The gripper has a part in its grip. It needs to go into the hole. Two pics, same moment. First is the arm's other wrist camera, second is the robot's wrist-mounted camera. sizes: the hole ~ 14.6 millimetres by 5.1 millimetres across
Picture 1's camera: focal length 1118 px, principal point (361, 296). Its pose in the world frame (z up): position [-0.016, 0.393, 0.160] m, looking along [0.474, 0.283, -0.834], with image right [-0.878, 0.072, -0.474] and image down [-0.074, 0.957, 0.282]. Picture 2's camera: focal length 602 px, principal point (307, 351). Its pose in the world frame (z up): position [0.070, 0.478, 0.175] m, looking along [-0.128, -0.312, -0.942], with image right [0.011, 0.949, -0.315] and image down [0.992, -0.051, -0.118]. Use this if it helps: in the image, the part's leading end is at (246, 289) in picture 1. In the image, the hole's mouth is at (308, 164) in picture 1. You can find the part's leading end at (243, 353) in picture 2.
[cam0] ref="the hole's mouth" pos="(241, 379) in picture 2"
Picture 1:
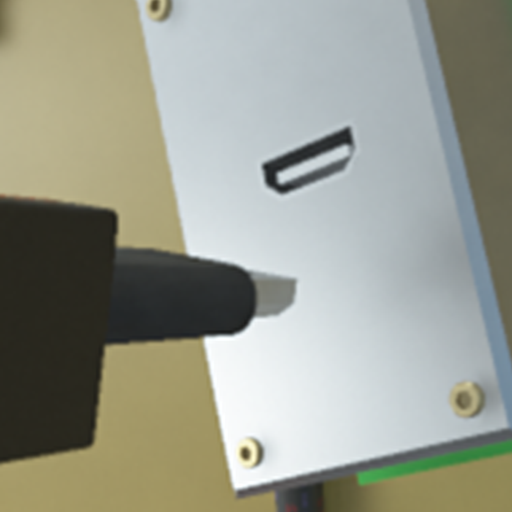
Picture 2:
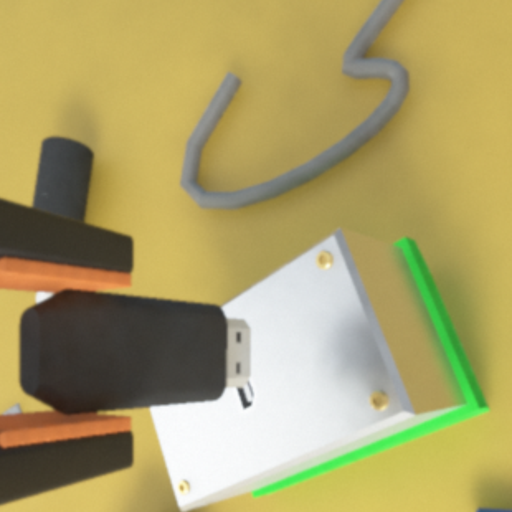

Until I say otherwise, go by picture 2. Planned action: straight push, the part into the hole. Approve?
Not yet. Roll the part 24° anticlockwise, as seen from its back end. Shift the part 6 mm toward the bottom of the picture and 15 mm further from the camera. Then guide it straight in.
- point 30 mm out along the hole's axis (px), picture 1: (133, 135)
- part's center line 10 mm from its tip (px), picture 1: (184, 290)
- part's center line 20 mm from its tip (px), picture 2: (172, 352)
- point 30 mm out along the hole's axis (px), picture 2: (144, 385)
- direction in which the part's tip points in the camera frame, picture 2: [0.54, 0.01, 0.84]
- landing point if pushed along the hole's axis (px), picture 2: (291, 352)
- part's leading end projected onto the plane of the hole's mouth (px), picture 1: (335, 290)
